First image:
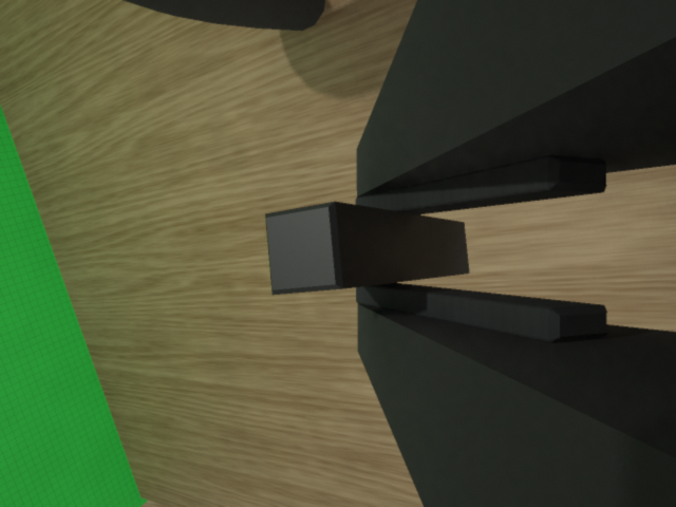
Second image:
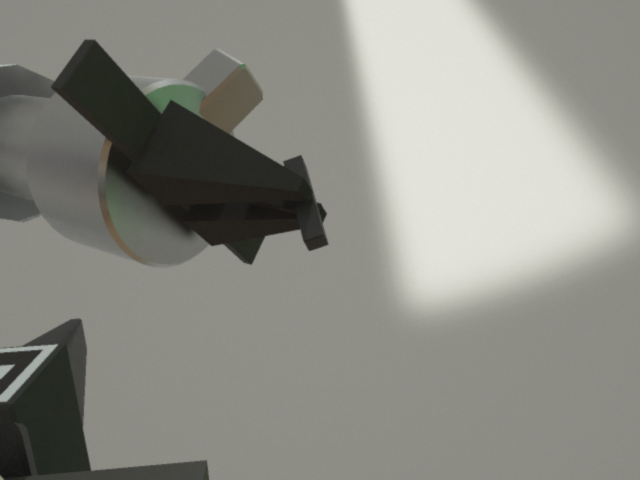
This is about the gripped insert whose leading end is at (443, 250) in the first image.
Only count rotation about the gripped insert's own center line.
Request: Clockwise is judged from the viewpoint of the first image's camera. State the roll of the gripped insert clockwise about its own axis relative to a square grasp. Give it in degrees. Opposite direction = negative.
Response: -6
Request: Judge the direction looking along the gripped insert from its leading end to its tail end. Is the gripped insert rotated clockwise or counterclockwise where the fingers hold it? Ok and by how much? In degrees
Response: Clockwise, 6 deg
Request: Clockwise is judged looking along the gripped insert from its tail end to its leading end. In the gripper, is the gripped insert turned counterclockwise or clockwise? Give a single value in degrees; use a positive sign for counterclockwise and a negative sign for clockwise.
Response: 6
